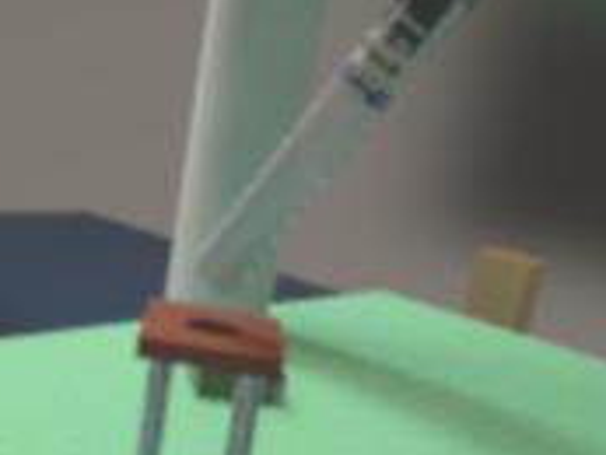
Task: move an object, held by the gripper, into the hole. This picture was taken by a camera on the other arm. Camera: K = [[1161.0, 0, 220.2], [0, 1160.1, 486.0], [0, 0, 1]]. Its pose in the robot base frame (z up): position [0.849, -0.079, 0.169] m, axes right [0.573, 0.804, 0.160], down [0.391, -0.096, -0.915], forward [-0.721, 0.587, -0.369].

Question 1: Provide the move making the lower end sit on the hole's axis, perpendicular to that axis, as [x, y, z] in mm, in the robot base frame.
[3.2, 0.2, 0.0]
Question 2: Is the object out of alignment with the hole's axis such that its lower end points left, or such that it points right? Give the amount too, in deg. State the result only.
left, 28°
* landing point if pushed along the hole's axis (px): [204, 323]
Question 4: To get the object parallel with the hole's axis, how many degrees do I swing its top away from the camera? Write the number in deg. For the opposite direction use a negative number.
+9
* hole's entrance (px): [213, 327]
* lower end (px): [211, 279]
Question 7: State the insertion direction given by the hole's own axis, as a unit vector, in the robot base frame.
[0.00, 0.00, -1.00]
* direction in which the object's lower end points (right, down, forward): [-0.60, 0.67, 0.44]
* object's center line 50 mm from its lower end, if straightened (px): [250, 38]
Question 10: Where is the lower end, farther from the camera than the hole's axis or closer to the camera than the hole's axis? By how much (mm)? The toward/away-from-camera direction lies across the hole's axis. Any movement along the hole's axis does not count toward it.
Hard to tell from this view: probably between 6 mm closer and 7 mm farther. A closer look or another angle would help.
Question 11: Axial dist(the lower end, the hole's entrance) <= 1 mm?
no
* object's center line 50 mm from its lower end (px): [359, 93]
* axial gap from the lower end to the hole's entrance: 10 mm
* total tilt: 29°
